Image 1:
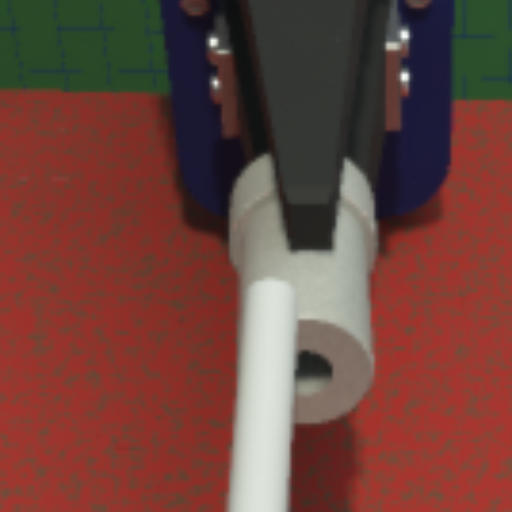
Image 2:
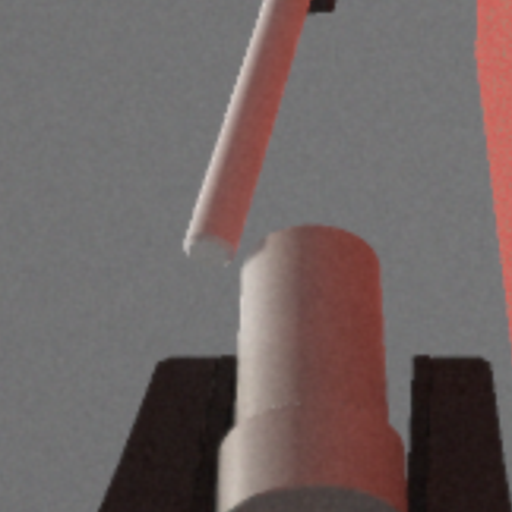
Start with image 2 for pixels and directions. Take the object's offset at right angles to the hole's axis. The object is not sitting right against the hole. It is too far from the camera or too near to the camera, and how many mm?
Too near to the camera, by 1.6 mm.
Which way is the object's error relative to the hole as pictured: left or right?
Left
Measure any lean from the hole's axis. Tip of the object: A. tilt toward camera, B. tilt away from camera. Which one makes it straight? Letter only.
A
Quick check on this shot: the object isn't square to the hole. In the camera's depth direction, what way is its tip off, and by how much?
Away from the camera, 5°
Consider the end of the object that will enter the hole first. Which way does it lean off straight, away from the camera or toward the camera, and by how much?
Away from the camera, 5°
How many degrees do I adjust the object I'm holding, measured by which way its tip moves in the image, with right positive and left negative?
11°
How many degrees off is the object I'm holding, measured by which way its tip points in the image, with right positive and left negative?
-11°
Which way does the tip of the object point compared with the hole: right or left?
Left
